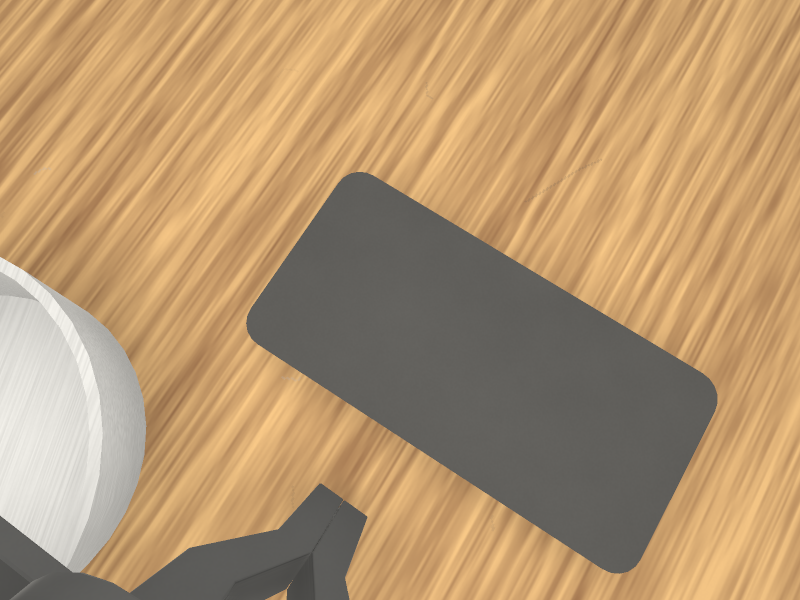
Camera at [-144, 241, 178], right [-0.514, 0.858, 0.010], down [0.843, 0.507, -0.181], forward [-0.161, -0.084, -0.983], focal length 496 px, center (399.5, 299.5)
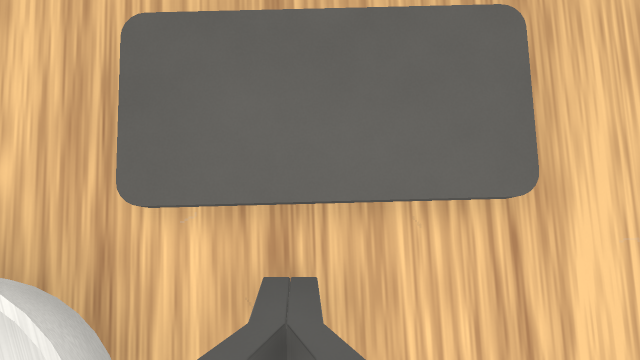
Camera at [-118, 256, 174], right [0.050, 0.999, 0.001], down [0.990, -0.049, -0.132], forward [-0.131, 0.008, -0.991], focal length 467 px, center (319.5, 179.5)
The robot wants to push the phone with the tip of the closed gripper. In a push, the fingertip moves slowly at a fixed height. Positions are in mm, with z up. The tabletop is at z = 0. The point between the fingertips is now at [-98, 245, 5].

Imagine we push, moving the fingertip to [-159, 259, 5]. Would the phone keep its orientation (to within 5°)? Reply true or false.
true

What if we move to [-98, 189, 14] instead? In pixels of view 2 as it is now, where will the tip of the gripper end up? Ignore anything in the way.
[121, 310]

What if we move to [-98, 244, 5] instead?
[288, 298]
